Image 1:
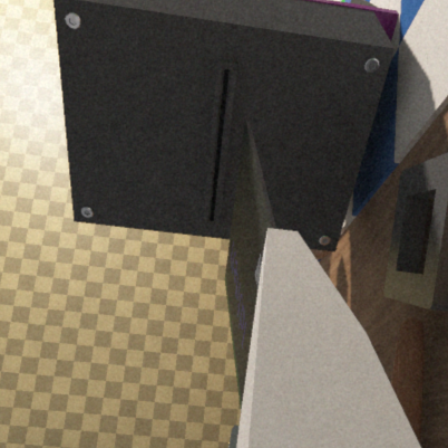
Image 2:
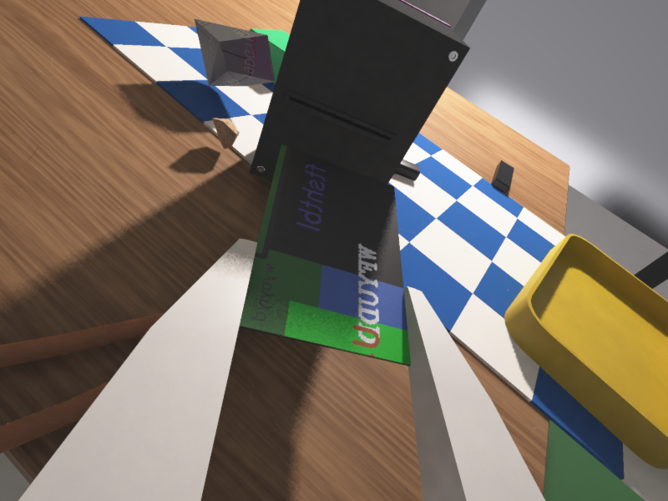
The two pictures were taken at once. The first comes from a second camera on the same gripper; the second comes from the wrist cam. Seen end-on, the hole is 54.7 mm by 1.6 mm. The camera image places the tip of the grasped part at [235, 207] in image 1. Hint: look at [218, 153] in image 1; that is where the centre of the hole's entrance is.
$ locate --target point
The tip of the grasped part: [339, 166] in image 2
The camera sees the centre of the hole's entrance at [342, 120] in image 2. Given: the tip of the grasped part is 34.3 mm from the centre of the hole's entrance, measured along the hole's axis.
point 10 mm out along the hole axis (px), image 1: [217, 167]
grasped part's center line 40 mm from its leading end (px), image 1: [250, 297]
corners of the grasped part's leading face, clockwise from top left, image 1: [244, 122], [247, 122], [227, 275], [224, 275]
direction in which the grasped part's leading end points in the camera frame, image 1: [-0.12, -0.69, 0.71]
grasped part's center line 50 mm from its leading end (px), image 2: [334, 252]
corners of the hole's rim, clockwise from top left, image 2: [292, 97], [390, 137], [388, 140], [291, 100]
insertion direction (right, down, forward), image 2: [0.00, -0.68, 0.73]
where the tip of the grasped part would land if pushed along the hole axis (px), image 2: [339, 132]
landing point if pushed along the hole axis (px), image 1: [237, 152]
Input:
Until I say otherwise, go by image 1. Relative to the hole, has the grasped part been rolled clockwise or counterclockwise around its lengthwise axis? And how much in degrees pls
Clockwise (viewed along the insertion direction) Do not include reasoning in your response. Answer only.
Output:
0°
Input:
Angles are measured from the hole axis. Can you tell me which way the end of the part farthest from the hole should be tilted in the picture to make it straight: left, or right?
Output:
Left
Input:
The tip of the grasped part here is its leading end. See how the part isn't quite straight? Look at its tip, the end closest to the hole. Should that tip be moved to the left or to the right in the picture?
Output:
Right
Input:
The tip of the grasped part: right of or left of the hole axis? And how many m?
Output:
right, 0.006 m
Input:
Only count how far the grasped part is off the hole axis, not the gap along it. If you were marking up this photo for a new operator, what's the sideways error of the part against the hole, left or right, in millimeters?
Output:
Right, 6 mm
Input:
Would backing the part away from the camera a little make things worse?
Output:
No
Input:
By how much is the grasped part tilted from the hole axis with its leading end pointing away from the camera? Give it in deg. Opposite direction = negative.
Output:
0
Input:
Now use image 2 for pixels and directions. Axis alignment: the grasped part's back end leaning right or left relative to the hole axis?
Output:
left
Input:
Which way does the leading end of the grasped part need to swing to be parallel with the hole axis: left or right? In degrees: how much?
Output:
left, 3°
